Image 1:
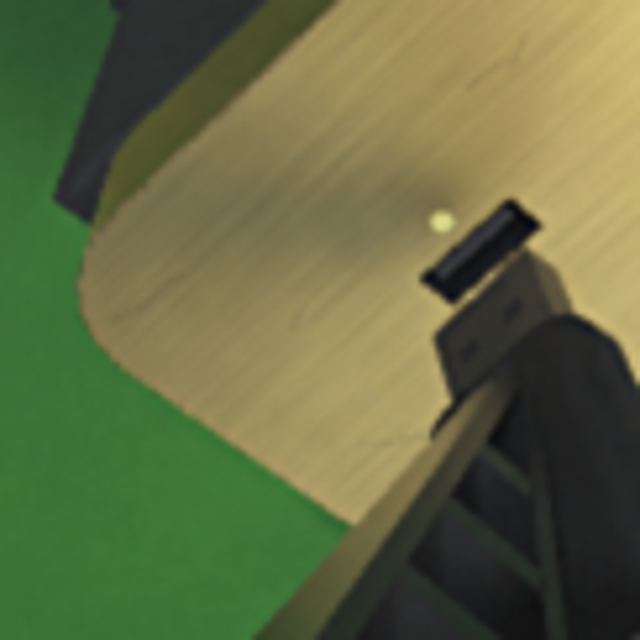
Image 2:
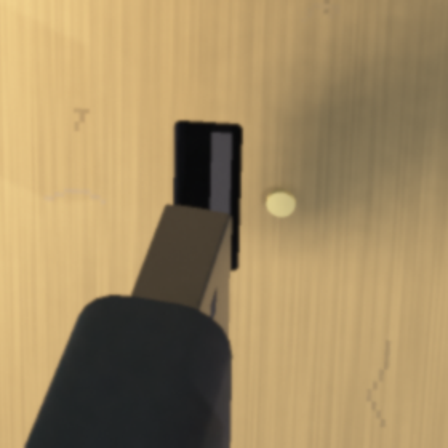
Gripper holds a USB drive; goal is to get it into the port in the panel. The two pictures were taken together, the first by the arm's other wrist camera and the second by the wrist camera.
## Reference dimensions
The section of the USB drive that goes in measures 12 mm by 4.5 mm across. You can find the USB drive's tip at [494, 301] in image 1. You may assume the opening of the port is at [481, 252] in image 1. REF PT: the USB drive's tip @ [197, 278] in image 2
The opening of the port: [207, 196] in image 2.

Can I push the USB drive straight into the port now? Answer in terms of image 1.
No. Tilt the USB drive's back end 8° to the left and 4° nearer to the camera, pivoting on its tip. Shift the USB drive 0.6 mm to the left. Then guide it straight in.
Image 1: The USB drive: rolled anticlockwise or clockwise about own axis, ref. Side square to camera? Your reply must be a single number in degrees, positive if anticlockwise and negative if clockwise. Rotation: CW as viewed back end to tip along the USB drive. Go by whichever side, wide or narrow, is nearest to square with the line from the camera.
29
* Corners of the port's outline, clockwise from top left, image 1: [416, 279], [510, 195], [545, 225], [453, 307]
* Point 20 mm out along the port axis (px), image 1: [497, 389]
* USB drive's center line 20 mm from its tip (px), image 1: [551, 461]
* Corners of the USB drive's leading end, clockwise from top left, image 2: [164, 201], [231, 211], [229, 353], [164, 342]
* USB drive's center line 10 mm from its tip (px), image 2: [163, 379]
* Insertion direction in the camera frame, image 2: [0.12, -0.39, 0.91]
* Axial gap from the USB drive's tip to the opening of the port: 8.7 mm
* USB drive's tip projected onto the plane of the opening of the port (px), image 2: [206, 206]
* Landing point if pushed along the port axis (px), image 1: [487, 247]
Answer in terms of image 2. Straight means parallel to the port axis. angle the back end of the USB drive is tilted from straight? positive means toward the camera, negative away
-5°
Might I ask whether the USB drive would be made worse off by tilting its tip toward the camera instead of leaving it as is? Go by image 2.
Yes
